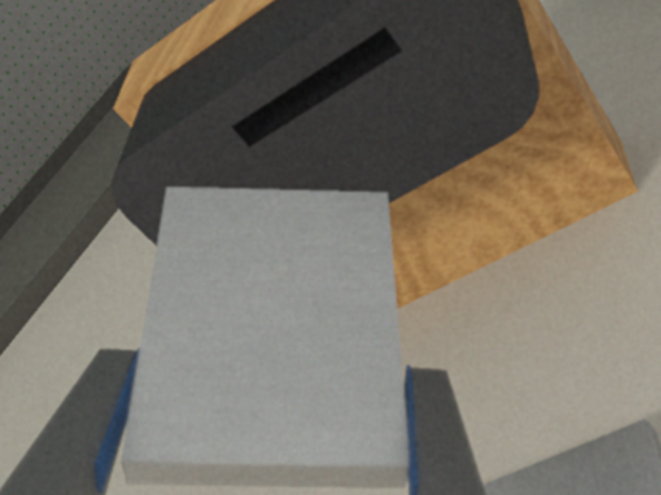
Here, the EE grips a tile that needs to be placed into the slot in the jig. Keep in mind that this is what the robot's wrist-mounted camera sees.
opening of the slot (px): (313, 90)
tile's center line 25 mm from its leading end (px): (273, 300)
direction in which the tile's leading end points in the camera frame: [-0.01, -0.74, 0.67]
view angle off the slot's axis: 29°
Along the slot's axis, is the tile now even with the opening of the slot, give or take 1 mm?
no
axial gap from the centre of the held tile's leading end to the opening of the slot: 36.8 mm
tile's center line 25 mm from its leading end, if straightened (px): (264, 291)
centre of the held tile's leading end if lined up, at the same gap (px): (302, 192)
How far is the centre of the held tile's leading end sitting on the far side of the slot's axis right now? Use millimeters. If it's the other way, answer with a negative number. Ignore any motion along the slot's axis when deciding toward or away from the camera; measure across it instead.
2.9
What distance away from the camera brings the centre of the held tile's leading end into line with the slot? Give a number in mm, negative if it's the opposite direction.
-2.9
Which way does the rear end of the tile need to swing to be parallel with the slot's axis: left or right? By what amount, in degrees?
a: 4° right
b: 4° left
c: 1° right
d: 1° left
b
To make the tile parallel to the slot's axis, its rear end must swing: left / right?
left
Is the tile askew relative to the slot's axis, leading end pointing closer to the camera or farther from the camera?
closer
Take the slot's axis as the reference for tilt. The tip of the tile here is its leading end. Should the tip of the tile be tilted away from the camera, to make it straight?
Yes
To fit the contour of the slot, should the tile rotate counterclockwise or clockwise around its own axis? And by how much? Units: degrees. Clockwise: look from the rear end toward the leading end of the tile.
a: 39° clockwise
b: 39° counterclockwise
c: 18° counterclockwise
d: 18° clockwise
b
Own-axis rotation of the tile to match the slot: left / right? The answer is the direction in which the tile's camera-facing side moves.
left
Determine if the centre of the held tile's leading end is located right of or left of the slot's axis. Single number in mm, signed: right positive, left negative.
-4.2
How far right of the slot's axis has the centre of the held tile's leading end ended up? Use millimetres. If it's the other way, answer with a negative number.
-4.2
